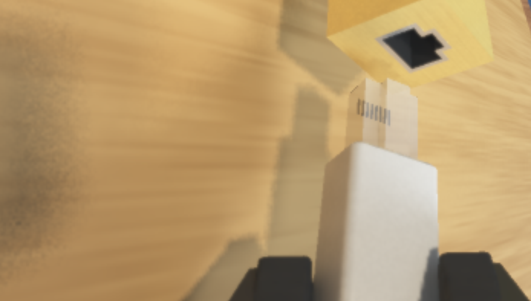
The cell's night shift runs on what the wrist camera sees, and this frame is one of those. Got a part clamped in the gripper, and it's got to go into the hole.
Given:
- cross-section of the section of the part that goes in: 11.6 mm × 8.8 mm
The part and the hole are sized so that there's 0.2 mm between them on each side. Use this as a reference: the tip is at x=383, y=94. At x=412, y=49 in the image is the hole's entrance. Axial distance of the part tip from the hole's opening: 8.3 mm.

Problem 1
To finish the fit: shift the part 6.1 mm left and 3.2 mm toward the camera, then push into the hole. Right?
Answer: No. That move goes the wrong way. Swing the part's tail end 3° right, pivoting on its tip. Twist it 27° clockwise, as seen from its tail end. Shift the part 6.1 mm right and 3.2 mm toward the camera. Then guide it straight in.
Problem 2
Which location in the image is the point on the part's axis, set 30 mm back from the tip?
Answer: x=377, y=249
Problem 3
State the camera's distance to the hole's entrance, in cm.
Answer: 12.4 cm
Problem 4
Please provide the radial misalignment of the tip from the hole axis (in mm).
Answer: 6.9 mm
